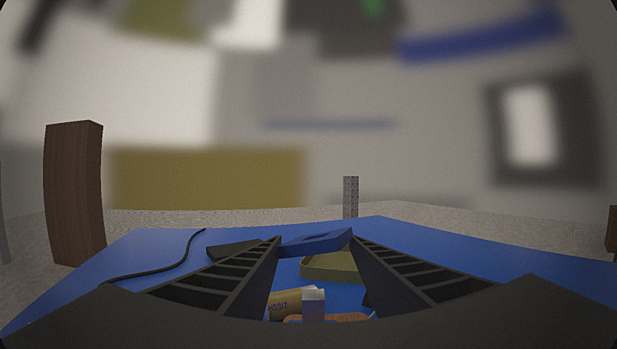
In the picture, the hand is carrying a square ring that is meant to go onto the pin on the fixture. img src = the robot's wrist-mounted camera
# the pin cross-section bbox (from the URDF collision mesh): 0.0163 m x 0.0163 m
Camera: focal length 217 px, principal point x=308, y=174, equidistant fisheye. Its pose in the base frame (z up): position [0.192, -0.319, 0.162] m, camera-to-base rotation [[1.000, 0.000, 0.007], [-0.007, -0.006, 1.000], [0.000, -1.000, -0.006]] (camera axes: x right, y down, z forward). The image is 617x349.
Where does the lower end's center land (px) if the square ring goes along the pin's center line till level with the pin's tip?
x=318, y=291
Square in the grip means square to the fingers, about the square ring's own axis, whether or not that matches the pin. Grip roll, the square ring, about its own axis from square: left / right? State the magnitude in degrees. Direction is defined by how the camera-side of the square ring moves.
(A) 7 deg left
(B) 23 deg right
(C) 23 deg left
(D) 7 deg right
C
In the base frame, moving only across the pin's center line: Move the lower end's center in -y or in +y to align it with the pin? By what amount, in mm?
-y, 4.7 mm
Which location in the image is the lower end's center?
x=318, y=248
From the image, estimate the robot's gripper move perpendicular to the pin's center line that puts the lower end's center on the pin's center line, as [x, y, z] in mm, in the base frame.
[-3.7, -4.7, 0.0]
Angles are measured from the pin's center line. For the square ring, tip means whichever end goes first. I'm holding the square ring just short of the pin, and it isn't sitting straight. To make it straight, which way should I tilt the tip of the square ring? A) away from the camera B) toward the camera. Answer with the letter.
A
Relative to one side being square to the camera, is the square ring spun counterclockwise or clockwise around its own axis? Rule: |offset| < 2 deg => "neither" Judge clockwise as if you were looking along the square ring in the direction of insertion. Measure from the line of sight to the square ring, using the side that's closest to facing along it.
clockwise
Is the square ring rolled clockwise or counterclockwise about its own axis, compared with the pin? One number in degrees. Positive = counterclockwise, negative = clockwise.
-22
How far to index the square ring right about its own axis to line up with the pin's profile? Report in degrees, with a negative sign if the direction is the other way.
22
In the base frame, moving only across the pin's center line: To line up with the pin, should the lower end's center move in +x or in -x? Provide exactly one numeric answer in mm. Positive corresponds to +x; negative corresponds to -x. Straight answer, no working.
-3.7
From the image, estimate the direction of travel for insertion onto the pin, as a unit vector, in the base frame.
[0.00, 0.00, -1.00]
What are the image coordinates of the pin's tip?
x=313, y=294
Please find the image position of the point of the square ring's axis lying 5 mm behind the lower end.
x=317, y=241
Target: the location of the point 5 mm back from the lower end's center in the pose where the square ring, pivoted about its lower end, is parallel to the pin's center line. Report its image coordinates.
x=318, y=241
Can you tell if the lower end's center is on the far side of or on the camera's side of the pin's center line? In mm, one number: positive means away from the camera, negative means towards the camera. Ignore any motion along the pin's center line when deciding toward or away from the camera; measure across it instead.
4.9
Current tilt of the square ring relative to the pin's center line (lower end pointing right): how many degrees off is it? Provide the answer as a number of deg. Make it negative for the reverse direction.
13
